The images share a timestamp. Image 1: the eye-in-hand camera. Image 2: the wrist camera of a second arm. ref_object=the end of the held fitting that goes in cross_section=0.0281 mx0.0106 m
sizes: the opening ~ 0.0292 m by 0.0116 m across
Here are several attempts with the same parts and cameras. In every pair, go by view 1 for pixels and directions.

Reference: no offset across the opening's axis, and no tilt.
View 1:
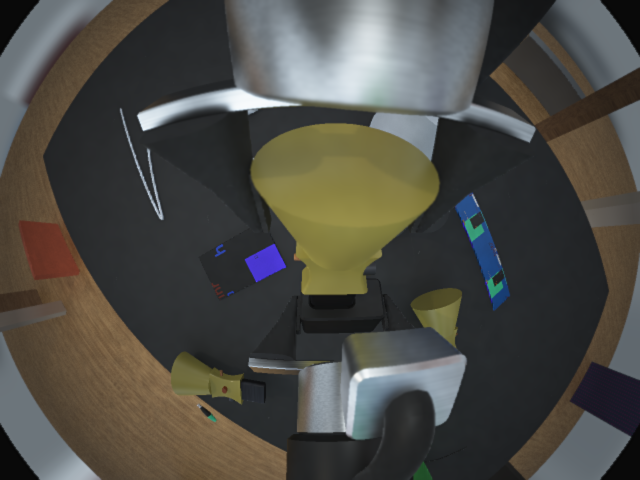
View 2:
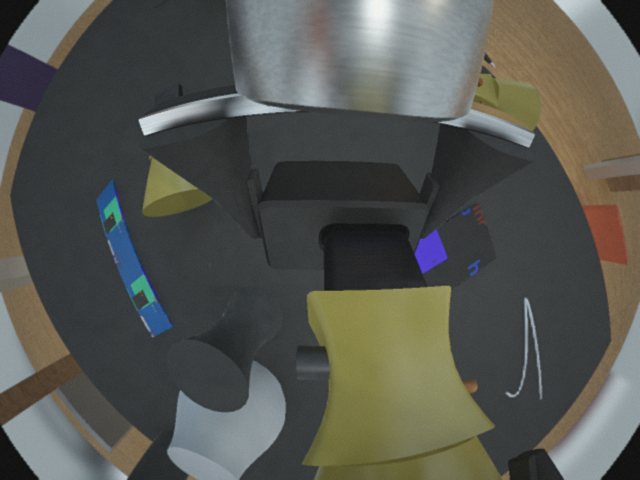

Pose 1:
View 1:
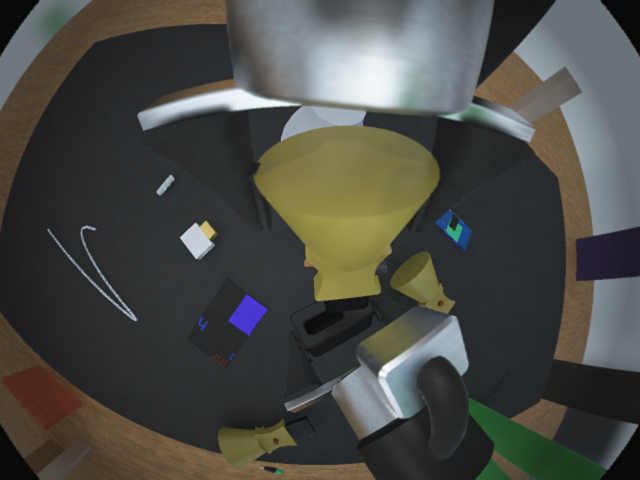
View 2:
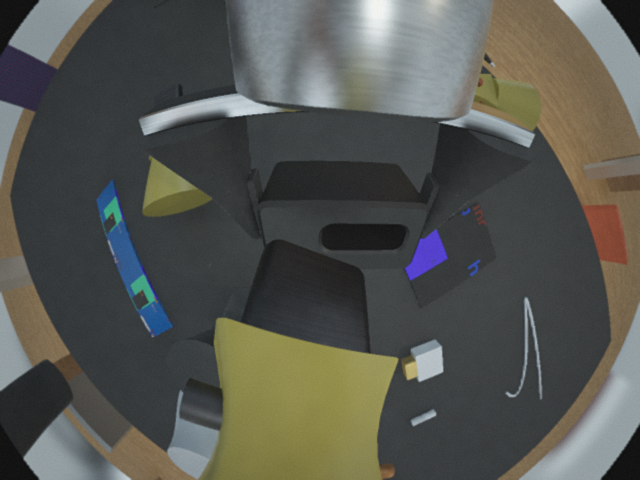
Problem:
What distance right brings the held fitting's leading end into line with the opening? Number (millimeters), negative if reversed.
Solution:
-17
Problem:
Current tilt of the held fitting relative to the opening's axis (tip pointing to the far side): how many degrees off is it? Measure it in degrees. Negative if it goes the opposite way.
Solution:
-0.9
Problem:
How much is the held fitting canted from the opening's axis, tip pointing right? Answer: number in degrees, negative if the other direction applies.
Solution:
-3.0
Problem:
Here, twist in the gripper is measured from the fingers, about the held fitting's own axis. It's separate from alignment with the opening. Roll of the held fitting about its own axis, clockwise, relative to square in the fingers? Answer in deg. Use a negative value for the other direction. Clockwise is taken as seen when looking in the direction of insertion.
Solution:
-3.5
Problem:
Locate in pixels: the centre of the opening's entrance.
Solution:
[323, 319]
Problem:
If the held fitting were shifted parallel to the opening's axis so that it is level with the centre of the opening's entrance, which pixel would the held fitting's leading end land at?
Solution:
[347, 312]
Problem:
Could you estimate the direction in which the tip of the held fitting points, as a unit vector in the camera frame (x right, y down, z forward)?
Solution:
[0.09, 0.65, 0.75]

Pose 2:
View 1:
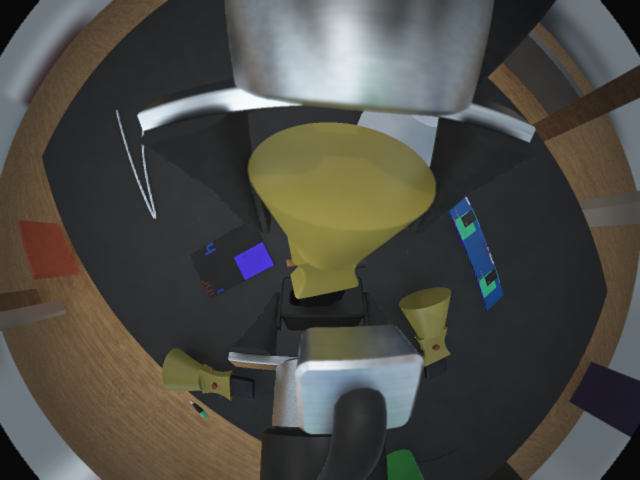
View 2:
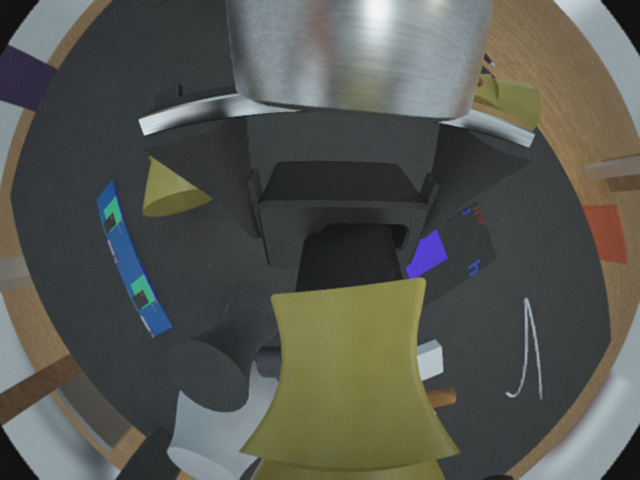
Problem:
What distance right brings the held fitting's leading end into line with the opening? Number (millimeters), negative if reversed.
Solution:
-6
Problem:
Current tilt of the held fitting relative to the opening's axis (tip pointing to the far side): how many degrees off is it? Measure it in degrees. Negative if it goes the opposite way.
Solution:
1.0
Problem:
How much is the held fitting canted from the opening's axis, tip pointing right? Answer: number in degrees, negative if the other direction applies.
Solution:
-3.7
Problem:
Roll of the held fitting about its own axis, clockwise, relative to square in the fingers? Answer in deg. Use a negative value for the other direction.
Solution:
-14.0
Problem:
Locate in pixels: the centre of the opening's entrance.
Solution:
[312, 296]
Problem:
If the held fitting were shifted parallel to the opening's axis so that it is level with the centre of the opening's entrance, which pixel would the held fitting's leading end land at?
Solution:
[321, 298]
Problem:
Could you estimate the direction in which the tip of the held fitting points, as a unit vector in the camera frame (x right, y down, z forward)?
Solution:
[-0.07, 0.60, 0.80]

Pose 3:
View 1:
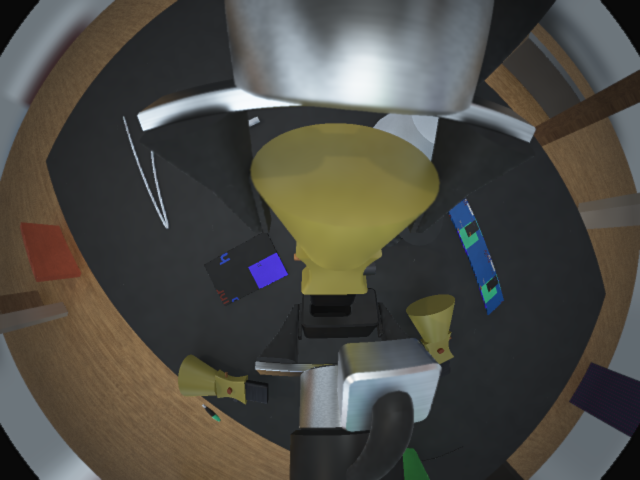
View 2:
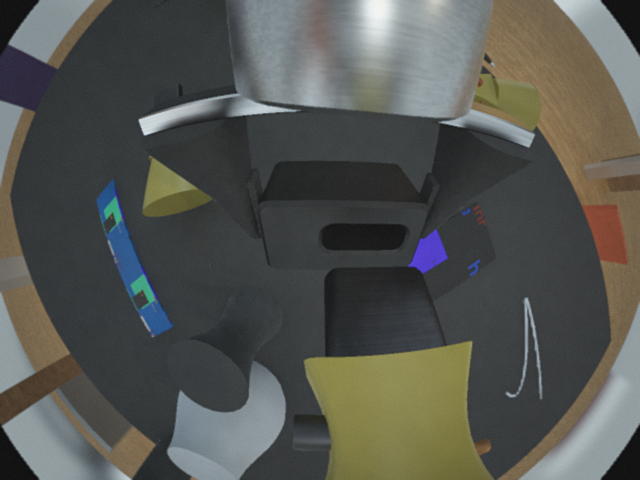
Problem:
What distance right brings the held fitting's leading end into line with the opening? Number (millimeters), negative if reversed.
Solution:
0
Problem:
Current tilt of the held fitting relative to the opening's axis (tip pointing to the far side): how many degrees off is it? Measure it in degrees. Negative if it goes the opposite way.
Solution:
0.2
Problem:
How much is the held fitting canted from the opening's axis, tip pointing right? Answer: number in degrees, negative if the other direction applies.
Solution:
-0.1
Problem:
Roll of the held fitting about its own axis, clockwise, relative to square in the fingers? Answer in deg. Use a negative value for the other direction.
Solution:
0.0
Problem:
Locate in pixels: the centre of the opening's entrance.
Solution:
[331, 308]
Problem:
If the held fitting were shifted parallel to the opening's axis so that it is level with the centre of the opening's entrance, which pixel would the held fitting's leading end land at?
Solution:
[331, 308]
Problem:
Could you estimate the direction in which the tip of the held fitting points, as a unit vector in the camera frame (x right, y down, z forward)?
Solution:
[0.00, 0.61, 0.79]

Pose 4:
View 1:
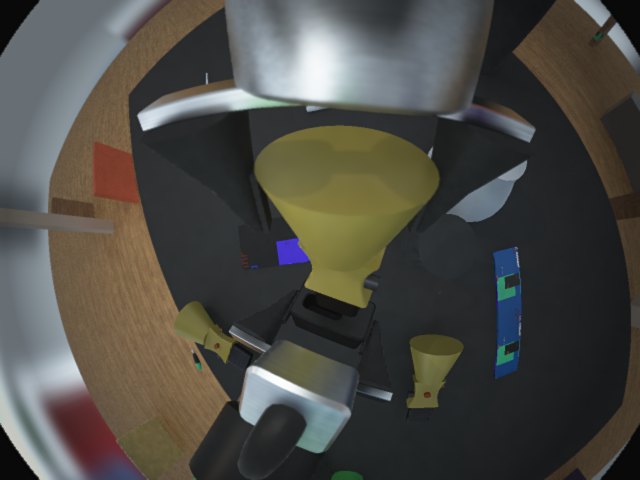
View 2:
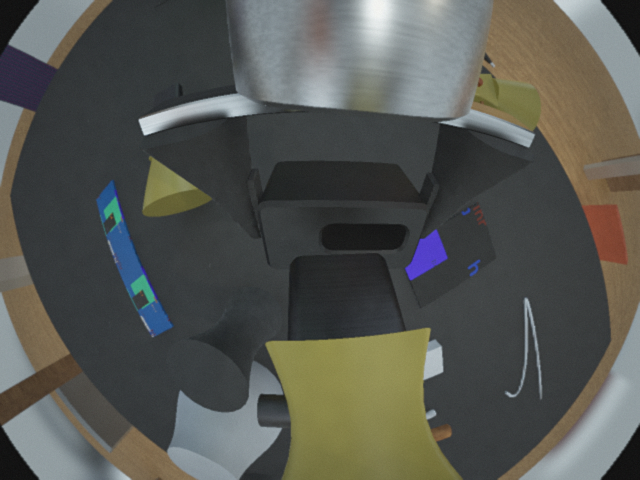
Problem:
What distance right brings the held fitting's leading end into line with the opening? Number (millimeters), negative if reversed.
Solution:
-9
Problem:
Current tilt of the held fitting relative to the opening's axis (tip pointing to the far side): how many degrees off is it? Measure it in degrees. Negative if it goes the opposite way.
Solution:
-4.7
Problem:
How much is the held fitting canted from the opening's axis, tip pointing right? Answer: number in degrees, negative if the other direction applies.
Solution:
1.9
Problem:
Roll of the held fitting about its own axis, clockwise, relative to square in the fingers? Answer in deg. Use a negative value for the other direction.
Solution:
24.1
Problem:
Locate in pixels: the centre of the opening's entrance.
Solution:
[323, 306]
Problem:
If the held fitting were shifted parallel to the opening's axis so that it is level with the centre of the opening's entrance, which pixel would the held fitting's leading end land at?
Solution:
[336, 311]
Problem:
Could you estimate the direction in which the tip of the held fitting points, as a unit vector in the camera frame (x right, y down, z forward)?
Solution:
[0.03, 0.66, 0.75]
